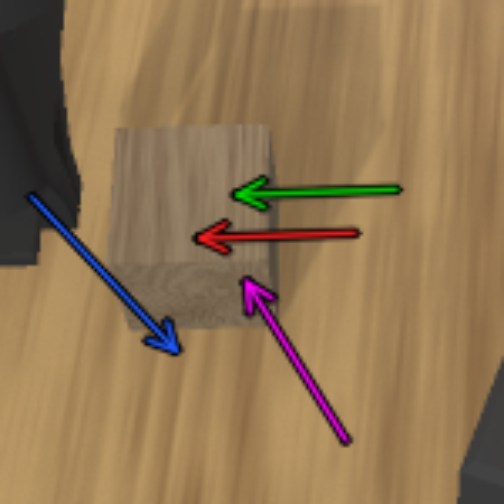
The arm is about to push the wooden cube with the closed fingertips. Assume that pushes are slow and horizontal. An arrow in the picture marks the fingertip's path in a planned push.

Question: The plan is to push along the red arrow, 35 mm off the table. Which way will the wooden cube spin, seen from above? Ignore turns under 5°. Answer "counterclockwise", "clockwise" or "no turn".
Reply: clockwise

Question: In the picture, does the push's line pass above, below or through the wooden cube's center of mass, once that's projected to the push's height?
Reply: Below it
